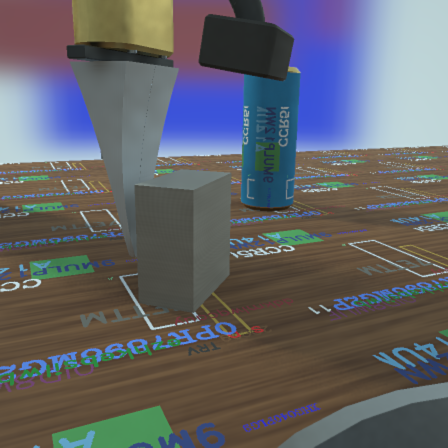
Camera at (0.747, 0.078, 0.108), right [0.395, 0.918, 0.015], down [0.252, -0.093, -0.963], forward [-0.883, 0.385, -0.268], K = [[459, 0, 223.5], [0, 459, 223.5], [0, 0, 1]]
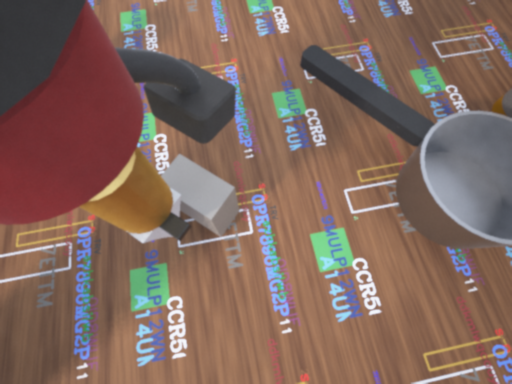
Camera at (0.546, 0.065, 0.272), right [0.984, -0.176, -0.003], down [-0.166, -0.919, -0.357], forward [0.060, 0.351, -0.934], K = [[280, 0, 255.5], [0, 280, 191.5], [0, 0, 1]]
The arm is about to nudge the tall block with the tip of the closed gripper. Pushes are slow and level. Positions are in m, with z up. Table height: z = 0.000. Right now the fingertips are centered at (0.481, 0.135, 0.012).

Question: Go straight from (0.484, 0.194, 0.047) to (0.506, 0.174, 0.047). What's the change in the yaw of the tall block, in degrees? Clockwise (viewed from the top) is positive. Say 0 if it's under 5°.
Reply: 9
